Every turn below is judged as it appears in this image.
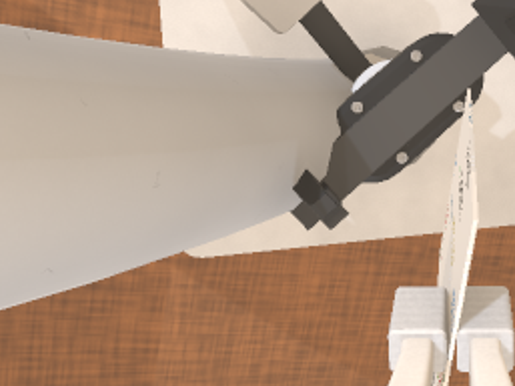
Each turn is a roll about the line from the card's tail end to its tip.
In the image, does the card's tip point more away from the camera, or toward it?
away

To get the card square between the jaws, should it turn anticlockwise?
yes
